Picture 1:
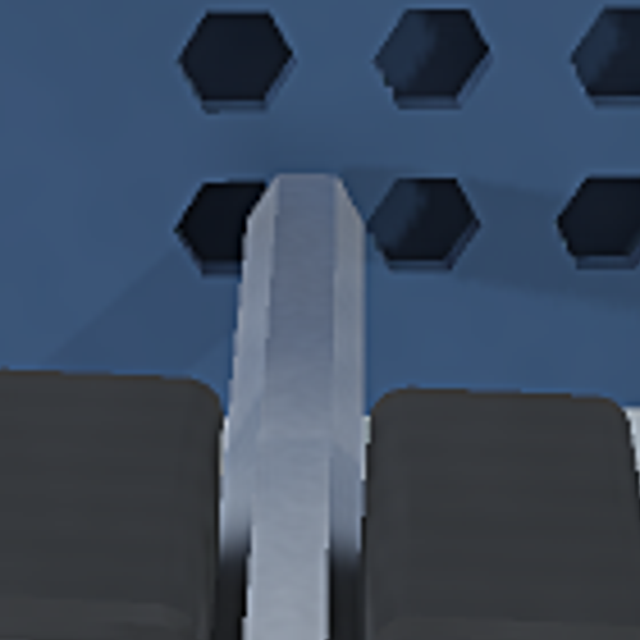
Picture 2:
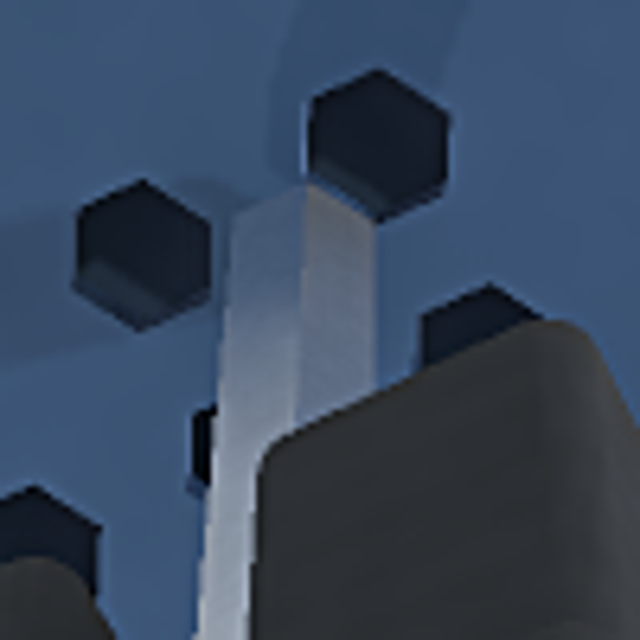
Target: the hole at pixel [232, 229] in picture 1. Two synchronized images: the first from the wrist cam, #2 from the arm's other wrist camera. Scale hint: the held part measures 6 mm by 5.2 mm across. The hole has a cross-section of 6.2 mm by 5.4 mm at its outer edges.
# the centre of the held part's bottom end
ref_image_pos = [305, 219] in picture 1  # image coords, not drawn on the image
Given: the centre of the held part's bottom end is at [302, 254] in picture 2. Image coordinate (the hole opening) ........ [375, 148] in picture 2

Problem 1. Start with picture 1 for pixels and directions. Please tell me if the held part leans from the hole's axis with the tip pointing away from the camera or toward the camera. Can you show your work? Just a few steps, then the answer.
If it were straight, the held part would be seen about 26° from end-on
It's seen about 22° from end-on
Its rear end leans 26 - 22 = 4° toward the camera, so its tip points away from the camera
Answer: Away

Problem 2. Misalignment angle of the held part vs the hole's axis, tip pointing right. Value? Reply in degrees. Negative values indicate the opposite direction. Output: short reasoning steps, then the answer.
Tip at [305, 219]
30 mm back along its center line: [292, 487]
If it were straight, that would be at [370, 527]
The difference has a component of 69.5 px left
At about 23.61 px/mm, that's 69.5 / 23.61 = 2.9 mm
Its rear end leans asin(2.9 / 30) = 6° that way, so its tip points right
Answer: 6

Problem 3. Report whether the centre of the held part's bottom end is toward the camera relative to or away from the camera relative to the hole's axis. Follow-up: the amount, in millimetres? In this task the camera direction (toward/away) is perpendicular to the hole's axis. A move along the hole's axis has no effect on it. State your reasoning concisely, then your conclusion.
Picture 1: tip at [305, 219], hole at [232, 229]
Picture 2: tip at [302, 254], hole at [375, 148]
Let g be the gap along the axis, d the offset away from picture 1's camera, and s the offset to the right in picture 1
s ≈ 3.8 mm
In picture 1 it looks 0.1 mm out along the axis: 0.44 g + 0.9 d - 0.03 s = 0.1
In picture 2 it looks 4.5 mm out along the axis: 0.37 g - 0.49 d + 0.79 s = 4.5
Solving: g = 2.6 mm, d = -1.1 mm
Answer: Toward, 1.1 mm

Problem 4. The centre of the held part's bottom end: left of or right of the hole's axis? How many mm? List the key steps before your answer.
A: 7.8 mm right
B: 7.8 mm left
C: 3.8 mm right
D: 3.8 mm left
Tip at [305, 219], hole at [232, 229]
Gap along the axis ≈ 2.6 mm
Pushed straight in, it lands at [300, 197]
Its miss has a component of 72.9 px right
Scale that way ≈ 19.2 px/mm
Offset = 72.9 / 19.2 = 3.8 mm
Answer: C

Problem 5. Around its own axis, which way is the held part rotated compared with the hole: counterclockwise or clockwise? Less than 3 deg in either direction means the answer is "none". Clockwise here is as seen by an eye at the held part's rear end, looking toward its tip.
none

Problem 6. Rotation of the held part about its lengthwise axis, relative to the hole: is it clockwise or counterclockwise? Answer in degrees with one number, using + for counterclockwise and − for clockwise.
-1

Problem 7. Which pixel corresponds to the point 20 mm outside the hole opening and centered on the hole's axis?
[263, 418]

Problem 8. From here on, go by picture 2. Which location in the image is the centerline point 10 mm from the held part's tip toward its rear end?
[297, 364]

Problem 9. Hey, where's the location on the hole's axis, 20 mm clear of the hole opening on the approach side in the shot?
[293, 365]

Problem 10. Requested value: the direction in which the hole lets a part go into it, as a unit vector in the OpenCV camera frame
[0.18, -0.52, 0.83]

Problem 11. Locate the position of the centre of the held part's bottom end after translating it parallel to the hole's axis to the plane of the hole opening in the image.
[312, 228]

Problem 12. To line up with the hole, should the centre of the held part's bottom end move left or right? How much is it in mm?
Right, 1.1 mm

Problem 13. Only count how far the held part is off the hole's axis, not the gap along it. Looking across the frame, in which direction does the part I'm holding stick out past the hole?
To the left.
